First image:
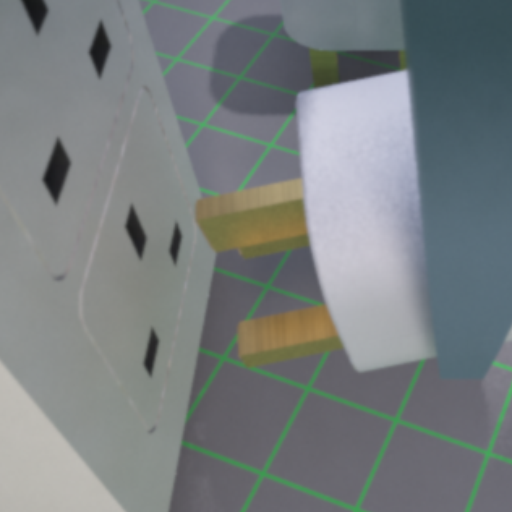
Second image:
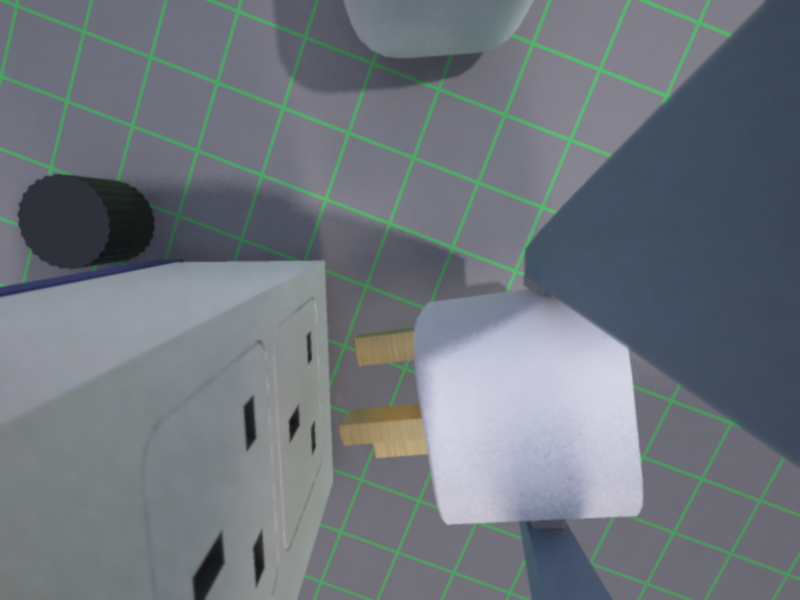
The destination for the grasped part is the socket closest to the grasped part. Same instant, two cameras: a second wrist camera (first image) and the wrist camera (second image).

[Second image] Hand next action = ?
Swing the grasped part's back end 5° down in the image and 11° farther from the camera, pivoting on its tip. Move the grasped part 0.7 mm up in the image and 1.6 mm farther from the camera. Then push it straight in.
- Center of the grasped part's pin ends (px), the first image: (220, 256)
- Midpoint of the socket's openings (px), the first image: (149, 261)
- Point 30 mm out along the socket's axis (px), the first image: (339, 262)
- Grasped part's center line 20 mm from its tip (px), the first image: (344, 230)
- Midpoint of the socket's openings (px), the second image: (302, 408)
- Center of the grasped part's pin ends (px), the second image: (354, 412)
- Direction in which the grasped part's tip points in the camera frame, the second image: [-0.97, 0.13, 0.20]
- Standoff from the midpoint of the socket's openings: 11.5 mm
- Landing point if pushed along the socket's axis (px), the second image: (300, 412)
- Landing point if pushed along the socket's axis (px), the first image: (146, 256)
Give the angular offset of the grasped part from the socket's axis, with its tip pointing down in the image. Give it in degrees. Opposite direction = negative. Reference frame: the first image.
12
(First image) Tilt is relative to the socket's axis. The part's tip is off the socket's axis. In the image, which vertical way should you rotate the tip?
Up
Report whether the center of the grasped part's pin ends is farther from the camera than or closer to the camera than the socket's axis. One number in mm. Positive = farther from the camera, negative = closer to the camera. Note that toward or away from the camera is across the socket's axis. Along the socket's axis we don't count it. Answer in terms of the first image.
-1.5
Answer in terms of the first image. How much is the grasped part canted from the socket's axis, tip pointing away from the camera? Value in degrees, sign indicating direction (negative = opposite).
1
